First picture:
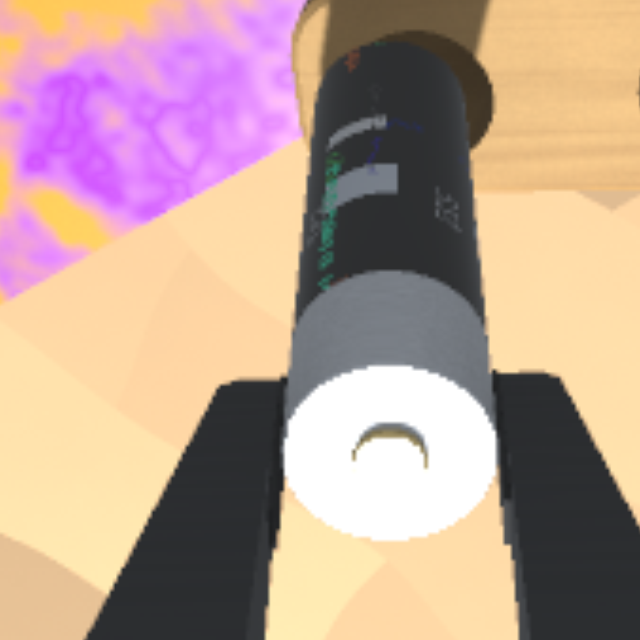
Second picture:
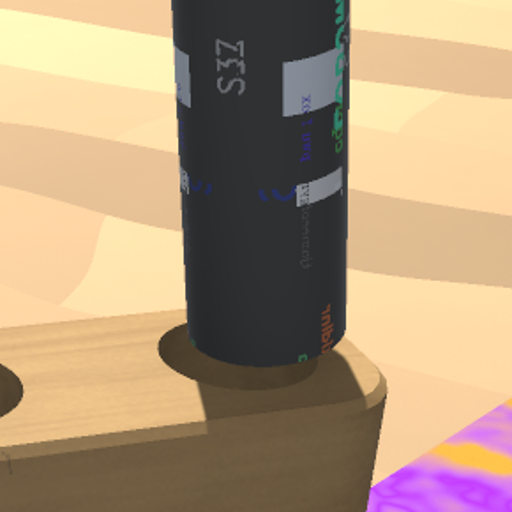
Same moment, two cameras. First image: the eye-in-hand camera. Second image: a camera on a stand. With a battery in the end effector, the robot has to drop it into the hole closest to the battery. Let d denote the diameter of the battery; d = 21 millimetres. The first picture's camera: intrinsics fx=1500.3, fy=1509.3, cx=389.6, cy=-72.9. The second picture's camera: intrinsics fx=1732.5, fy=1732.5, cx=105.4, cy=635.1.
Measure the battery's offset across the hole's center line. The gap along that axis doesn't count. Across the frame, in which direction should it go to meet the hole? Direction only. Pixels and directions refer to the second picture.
left
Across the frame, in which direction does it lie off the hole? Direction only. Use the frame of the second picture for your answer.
right
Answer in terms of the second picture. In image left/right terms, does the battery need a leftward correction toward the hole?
Yes
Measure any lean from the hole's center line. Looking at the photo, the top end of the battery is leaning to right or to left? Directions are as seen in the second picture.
left
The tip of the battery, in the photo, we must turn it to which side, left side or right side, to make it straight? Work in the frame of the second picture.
left
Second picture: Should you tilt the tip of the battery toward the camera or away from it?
toward
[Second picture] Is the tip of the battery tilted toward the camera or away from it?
away
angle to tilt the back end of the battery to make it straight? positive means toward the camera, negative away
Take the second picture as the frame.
-3°
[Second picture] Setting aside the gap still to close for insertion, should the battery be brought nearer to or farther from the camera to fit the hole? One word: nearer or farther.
nearer
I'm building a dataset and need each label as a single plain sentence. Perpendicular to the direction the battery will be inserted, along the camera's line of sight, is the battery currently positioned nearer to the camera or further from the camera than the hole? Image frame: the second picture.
It is positioned further from the camera.
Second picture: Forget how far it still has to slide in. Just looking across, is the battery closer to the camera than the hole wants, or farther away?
farther away
